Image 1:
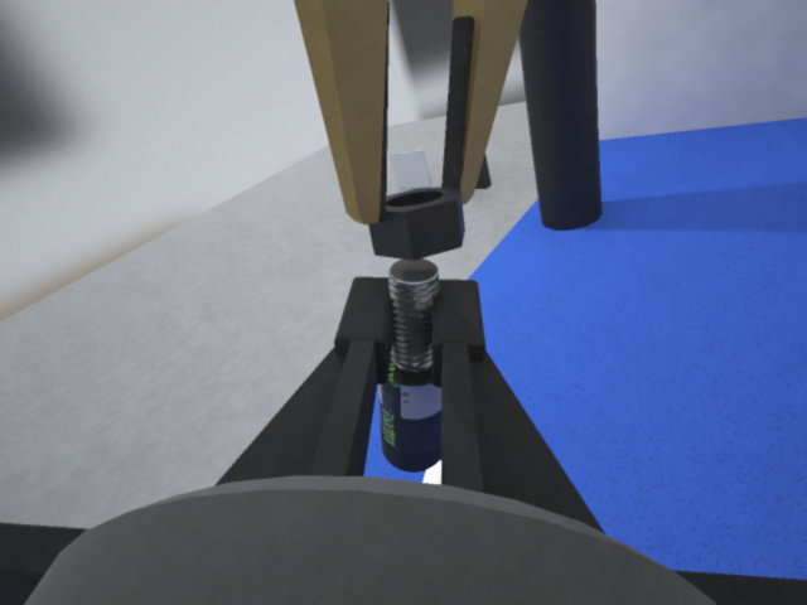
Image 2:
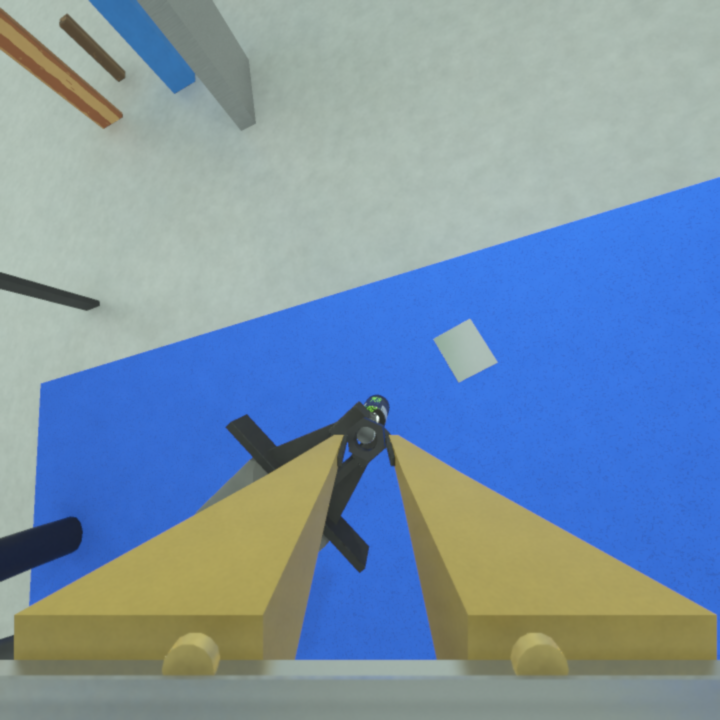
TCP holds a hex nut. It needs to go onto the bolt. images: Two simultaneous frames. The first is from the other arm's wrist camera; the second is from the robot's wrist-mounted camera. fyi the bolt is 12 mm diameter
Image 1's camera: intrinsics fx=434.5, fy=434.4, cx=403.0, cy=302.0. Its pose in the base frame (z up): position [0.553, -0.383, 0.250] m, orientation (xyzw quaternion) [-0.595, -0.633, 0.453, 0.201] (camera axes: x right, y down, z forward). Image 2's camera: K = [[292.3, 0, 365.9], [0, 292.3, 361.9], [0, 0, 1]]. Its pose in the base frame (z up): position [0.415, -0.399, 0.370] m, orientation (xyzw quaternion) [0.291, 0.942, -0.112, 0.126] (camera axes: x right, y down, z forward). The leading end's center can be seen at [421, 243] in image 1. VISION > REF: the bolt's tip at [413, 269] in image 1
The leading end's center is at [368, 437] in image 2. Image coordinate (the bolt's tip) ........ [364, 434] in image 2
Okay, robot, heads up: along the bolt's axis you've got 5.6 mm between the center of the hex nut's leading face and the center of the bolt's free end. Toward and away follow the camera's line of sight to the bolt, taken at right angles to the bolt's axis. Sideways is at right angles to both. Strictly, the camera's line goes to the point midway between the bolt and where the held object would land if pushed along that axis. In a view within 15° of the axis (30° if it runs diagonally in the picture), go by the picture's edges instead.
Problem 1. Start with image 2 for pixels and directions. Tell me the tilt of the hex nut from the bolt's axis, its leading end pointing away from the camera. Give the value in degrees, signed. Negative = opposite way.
13
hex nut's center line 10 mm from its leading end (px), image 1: [414, 199]
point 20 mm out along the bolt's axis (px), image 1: [413, 184]
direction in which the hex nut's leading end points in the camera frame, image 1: [0.16, 0.89, 0.42]
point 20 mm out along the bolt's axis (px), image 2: [359, 447]
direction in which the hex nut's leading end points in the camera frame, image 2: [0.13, 0.14, 0.98]
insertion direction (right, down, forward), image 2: [0.14, -0.09, 0.99]
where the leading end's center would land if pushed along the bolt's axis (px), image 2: [369, 433]
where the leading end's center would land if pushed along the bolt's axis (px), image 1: [420, 265]
